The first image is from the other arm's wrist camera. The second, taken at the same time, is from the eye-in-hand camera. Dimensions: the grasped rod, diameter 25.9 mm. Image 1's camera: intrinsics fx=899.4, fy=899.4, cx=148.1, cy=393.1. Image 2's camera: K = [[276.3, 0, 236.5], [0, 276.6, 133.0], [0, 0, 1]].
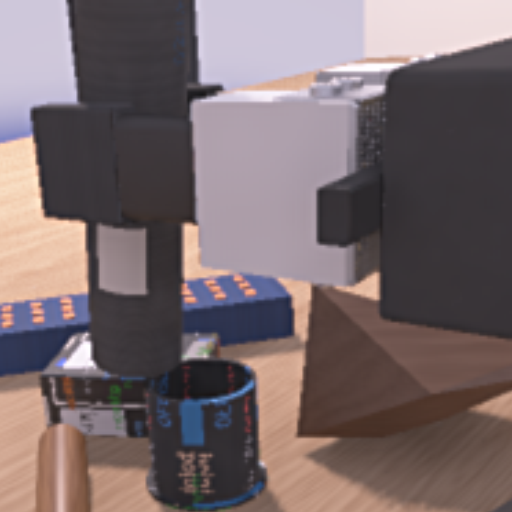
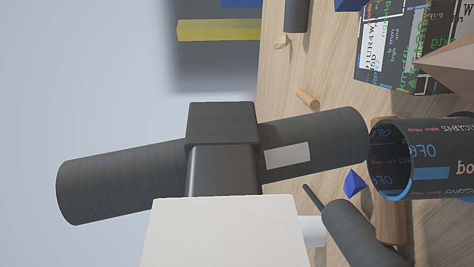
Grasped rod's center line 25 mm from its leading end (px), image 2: (298, 145)
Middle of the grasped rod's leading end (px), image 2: (352, 134)
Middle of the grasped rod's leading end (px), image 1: (136, 353)
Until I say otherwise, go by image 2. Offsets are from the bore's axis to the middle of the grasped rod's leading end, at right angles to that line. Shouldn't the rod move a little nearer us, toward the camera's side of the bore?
Yes
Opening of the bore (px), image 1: (200, 378)
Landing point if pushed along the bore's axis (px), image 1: (138, 371)
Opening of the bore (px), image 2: (386, 159)
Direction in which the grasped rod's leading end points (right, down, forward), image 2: [0.98, -0.19, 0.11]
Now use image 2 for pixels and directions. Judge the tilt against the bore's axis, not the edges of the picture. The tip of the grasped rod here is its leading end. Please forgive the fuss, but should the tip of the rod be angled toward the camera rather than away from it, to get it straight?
Yes
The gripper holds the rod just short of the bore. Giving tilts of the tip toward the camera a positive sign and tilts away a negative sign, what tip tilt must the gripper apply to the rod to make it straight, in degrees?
+3.5°
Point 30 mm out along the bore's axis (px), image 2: (309, 162)
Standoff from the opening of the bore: 5 mm
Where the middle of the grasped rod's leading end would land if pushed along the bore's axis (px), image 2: (363, 134)
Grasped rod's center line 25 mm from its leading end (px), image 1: (135, 273)
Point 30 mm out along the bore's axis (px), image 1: (193, 274)
